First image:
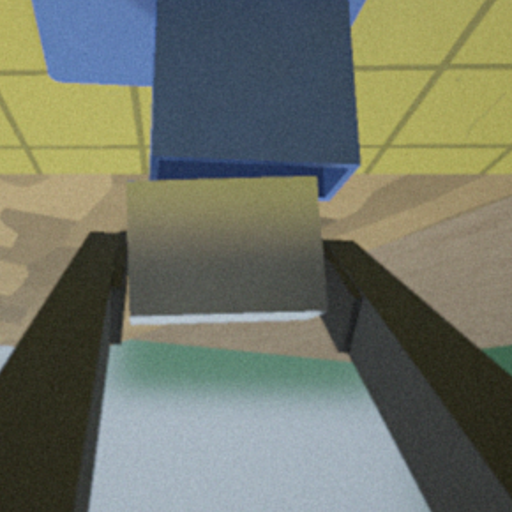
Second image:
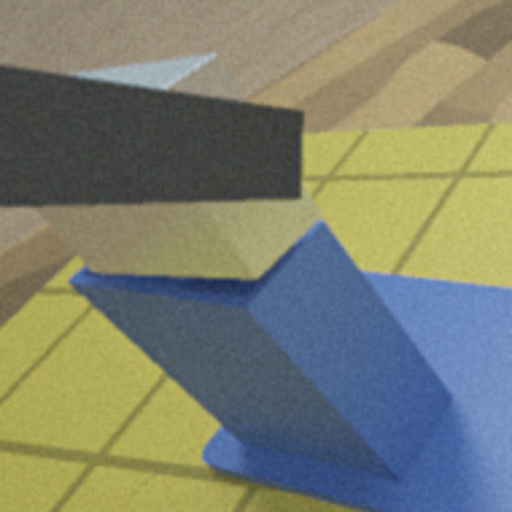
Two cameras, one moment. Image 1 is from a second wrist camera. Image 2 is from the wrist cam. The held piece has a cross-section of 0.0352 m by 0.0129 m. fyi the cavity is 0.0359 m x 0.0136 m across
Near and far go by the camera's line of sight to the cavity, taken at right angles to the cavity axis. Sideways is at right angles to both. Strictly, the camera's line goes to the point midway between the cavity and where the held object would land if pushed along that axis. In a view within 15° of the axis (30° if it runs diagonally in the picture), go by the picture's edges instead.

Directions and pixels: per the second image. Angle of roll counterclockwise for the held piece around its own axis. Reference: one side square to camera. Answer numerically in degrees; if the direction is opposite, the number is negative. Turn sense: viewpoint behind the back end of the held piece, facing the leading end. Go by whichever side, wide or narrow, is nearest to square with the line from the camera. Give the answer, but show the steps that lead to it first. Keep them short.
Across its leading end, its midline runs from [169, 275] to [238, 216]
Square to the camera, that would run from [159, 271] to [248, 219]
So it's rolled about 27° counterclockwise
Answer: 27
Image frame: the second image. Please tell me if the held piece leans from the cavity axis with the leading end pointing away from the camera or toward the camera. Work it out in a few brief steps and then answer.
Leading end at [205, 245]
10 mm back along its center line: [161, 188]
If it were straight, that would be at [159, 193]
The difference has a component of 3.1 px away from the camera
At about 3.19 px/mm, that's 3.1 / 3.19 = 1.0 mm
Its back end leans asin(1.0 / 10) = 6° that way, so its leading end points toward the camera
Answer: Toward
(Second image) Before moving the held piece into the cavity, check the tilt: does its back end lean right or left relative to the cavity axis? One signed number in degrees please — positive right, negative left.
3
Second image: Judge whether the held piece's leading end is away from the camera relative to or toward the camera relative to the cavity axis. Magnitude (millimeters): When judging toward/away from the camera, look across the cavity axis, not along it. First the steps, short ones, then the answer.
The second image: leading end at [205, 245], cavity at [192, 251]
The first image: leading end at [216, 190], cavity at [247, 180]
Let g be the gap along the axis, d the offset away from the second image's camera, and s the offset to the right in the second image
s ≈ 1.8 mm
In the second image it looks -0.2 mm out along the axis: 0.89 g + 0.46 d = -0.2
In the first image it looks -5.9 mm across the axis (right is positive): 0.81 d - 0.59 s = -5.9
Solving: g = 2.9 mm, d = -6.0 mm
Answer: 6.0 mm toward
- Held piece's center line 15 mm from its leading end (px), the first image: [220, 265]
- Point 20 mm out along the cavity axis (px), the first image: [248, 276]
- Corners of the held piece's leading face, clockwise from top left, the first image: [126, 181], [316, 176], [296, 198], [127, 203]
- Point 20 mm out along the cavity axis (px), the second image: [98, 147]
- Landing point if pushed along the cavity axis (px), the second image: [217, 259]
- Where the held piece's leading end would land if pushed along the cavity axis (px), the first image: [216, 177]
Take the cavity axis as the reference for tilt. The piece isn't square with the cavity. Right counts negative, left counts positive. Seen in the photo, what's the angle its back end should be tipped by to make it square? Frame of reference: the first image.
3°
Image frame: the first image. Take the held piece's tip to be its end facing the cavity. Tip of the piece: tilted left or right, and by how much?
Left by 3°
